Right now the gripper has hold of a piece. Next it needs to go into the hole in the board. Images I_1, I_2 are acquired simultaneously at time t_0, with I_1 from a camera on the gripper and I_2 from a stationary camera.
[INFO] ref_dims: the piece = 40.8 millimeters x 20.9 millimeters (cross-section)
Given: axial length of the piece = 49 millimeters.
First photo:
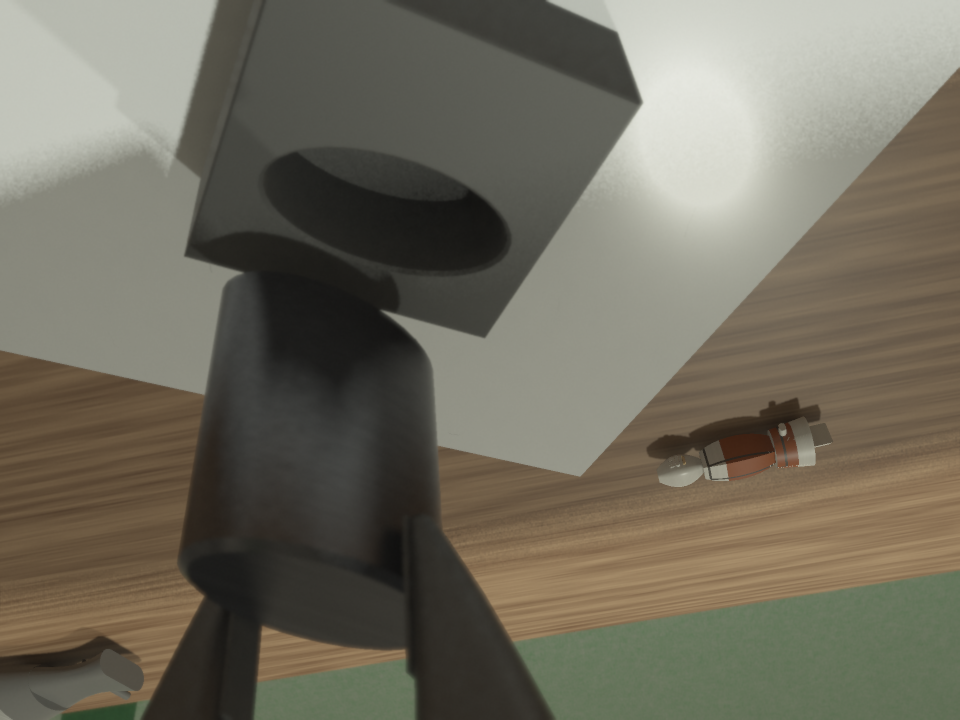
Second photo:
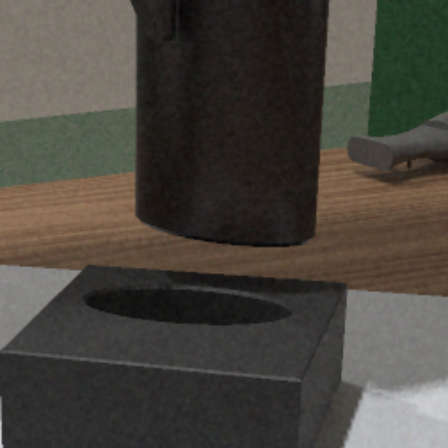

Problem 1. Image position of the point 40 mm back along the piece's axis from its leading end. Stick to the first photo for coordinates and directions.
(324, 546)
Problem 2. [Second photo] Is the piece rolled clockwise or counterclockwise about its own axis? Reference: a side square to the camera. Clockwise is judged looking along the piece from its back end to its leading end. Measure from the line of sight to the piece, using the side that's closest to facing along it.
Clockwise
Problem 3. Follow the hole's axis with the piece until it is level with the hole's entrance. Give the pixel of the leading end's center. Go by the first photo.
(335, 294)
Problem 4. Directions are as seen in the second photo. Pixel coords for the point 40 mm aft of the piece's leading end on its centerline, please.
(228, 30)
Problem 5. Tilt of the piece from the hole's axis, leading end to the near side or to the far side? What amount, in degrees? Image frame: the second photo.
0 degrees
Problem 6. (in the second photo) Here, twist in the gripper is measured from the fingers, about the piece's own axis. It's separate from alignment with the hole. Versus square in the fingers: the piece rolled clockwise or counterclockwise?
Counterclockwise
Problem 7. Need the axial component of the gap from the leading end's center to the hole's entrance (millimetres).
10.0 mm
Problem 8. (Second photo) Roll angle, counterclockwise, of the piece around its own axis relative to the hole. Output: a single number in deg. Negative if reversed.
-20
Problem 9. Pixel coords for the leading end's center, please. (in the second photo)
(221, 229)
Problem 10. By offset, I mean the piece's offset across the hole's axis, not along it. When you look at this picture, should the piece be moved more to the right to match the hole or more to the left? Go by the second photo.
left
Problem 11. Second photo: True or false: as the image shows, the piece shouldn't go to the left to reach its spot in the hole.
False
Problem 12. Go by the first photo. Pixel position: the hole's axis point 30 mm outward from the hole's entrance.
(392, 354)
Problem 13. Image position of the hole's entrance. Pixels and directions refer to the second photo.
(185, 303)
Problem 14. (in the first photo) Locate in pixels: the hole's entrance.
(390, 216)
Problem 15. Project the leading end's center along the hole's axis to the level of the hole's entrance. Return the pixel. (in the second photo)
(220, 275)
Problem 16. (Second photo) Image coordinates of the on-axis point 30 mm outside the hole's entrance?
(188, 154)
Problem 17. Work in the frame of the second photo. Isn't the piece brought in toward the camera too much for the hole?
No
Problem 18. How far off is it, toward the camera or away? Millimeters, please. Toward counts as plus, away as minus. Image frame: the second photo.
-18.4 mm
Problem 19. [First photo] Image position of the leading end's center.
(333, 335)
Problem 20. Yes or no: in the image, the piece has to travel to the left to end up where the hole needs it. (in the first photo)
No
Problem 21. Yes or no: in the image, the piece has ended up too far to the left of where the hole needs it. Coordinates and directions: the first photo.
Yes
